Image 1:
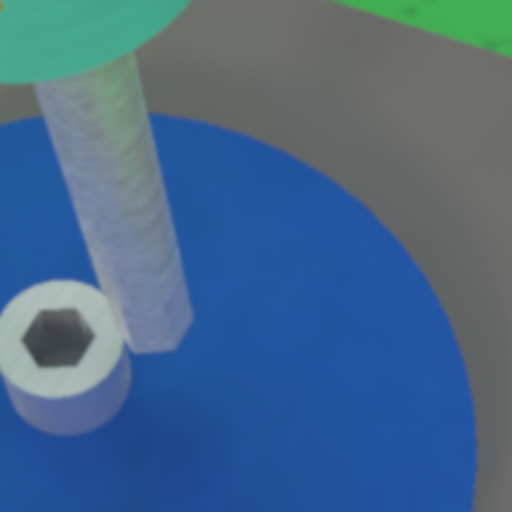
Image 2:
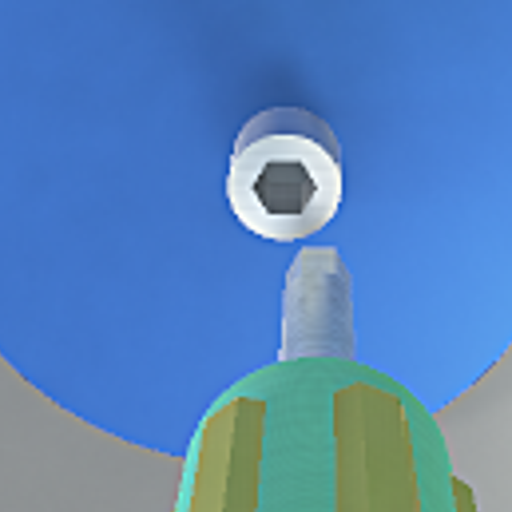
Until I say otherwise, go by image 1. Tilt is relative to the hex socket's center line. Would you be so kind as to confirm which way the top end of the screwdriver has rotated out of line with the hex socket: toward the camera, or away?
Away

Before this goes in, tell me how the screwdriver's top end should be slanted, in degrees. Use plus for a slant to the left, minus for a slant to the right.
-4°

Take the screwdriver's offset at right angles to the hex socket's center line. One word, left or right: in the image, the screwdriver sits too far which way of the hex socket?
right

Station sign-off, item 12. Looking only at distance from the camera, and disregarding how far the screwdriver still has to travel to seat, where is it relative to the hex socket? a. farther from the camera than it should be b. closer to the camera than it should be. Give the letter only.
b
